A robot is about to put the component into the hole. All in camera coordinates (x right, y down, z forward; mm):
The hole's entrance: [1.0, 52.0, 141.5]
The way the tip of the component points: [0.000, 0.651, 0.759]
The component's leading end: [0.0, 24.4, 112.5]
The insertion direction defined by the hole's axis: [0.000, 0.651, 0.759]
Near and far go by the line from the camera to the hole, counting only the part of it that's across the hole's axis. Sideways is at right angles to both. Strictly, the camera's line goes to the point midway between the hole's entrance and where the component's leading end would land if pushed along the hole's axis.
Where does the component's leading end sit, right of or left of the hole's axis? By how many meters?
left, 0.0010 m
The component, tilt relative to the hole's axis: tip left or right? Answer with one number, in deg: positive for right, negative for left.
0
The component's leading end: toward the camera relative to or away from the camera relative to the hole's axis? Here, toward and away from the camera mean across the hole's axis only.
away
